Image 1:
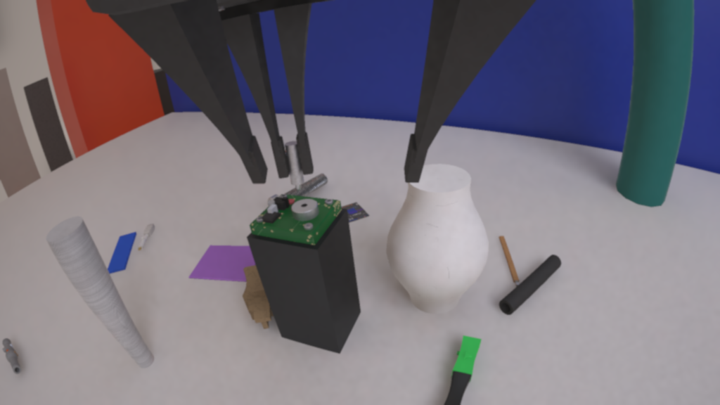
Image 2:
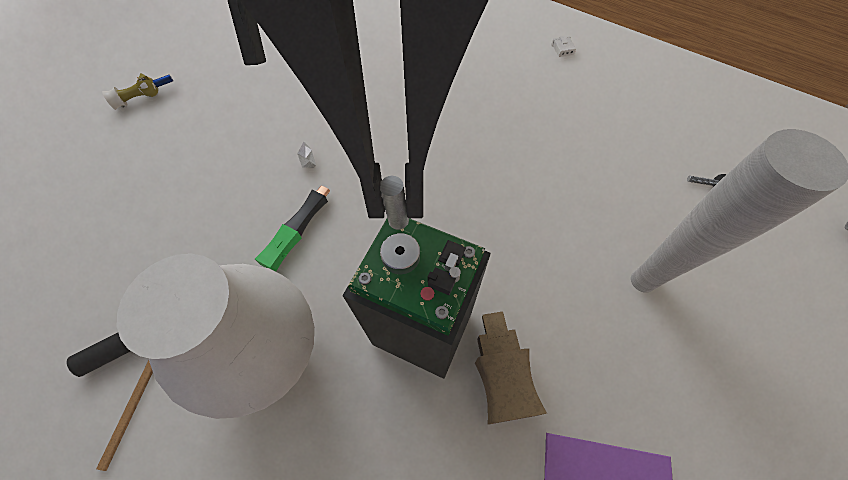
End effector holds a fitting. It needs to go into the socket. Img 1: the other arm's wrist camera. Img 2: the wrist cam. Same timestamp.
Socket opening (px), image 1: [304, 205]
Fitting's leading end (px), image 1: [298, 190]
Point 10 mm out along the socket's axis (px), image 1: [301, 190]
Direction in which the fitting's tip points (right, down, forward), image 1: [0.07, 0.88, 0.47]
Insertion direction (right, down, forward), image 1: [0.09, 0.86, 0.50]
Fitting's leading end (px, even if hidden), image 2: [399, 226]
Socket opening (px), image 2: [399, 250]
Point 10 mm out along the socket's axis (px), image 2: [398, 239]
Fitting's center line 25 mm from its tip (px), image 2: [392, 192]
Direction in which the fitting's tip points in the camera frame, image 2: [0.04, 0.42, 0.91]
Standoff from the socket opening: 12.9 mm
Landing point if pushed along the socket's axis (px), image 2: [402, 241]
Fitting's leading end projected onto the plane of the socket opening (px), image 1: [302, 209]
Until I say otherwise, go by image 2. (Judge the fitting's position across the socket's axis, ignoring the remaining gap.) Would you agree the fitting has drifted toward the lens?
No
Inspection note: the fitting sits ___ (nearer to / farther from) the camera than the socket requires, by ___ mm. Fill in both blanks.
Farther from, 4.1 mm
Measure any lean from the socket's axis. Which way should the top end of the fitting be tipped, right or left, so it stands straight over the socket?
It should be tipped right.
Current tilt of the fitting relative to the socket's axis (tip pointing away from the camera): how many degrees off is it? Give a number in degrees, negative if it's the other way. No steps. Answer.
1
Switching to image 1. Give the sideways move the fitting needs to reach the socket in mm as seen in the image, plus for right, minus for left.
+1.4 mm
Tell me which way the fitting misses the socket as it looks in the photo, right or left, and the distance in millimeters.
Left, 1.4 millimeters
